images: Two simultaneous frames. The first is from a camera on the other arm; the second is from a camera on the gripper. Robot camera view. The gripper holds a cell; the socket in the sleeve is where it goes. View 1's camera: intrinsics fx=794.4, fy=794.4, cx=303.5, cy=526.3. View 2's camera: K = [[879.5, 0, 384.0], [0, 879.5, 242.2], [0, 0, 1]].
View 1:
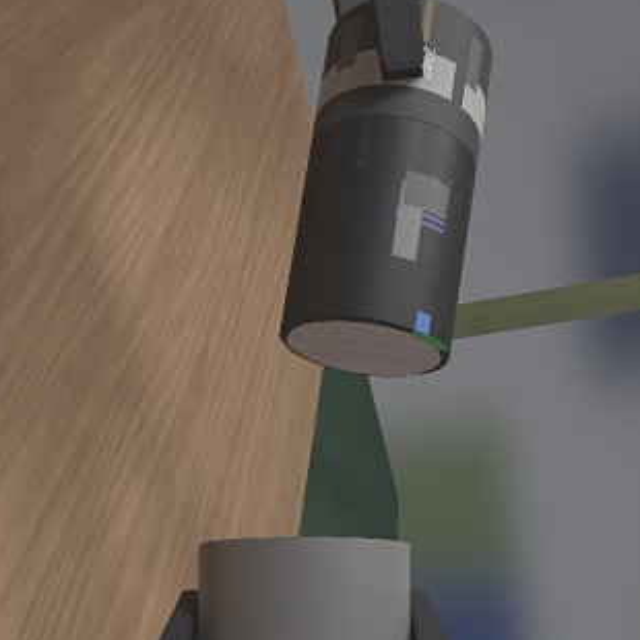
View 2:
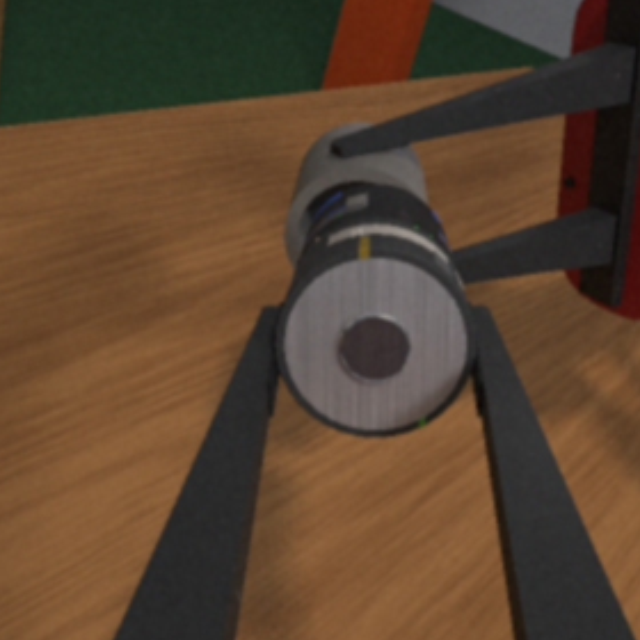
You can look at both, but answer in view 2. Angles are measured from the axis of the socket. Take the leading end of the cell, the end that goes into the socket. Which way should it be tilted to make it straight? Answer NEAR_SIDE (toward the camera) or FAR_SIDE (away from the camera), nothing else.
NEAR_SIDE
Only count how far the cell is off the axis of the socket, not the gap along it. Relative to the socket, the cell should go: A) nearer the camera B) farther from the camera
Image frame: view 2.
B
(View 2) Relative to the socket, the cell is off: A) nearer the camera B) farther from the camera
A
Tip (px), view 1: (363, 350)
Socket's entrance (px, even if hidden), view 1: (303, 545)
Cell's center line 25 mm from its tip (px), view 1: (382, 227)
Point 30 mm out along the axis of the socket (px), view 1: (303, 394)
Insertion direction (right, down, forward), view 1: [0.00, 1.00, -0.09]
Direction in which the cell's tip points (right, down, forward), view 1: [-0.16, 0.98, -0.09]
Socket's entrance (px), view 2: (358, 238)
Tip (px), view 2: (376, 253)
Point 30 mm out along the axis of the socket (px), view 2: (355, 285)
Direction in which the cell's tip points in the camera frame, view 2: [-0.01, -0.23, 0.97]
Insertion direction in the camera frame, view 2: [-0.01, -0.38, 0.92]
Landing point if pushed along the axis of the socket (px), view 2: (376, 199)
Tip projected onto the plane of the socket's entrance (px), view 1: (364, 543)
